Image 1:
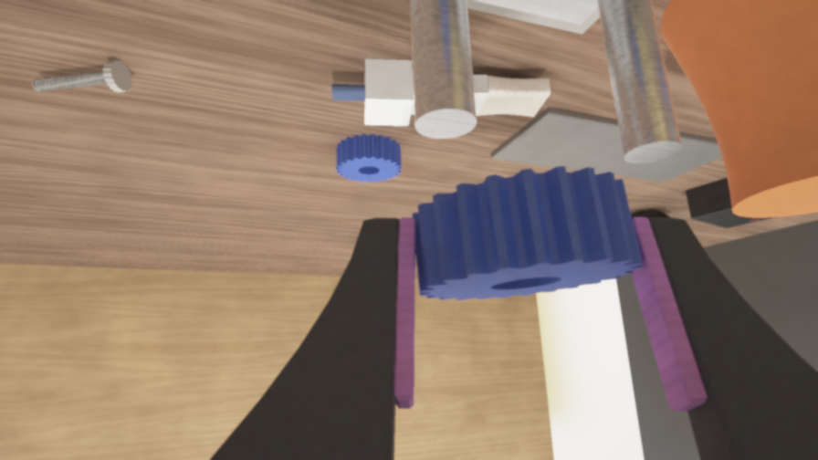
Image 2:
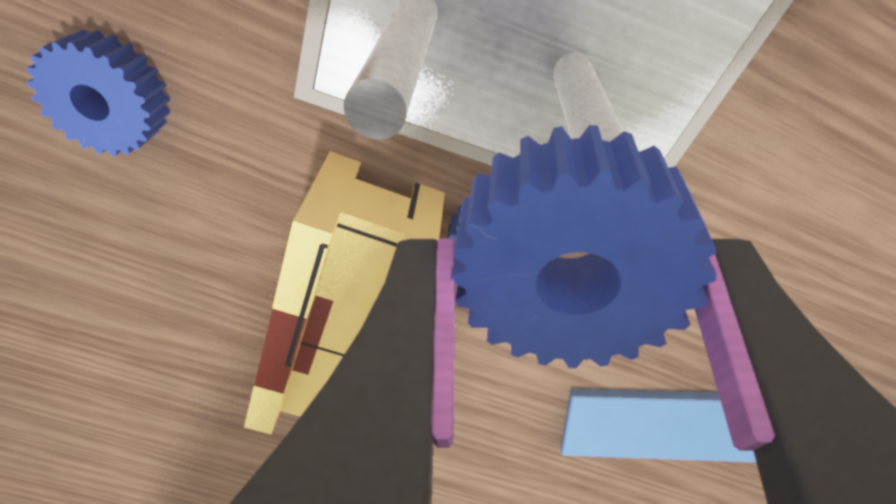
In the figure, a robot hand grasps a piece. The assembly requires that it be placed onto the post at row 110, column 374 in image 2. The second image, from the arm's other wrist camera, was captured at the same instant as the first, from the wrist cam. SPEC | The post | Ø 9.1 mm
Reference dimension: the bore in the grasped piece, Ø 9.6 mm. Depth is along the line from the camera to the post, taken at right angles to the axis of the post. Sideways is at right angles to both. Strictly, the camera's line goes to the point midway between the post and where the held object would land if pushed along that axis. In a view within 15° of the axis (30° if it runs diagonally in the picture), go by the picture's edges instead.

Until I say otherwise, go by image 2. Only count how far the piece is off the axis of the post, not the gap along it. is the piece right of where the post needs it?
yes

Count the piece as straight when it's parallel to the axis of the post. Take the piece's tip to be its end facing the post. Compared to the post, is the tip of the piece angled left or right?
Right.

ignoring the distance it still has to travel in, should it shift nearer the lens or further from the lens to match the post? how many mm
nearer the lens, 10 mm
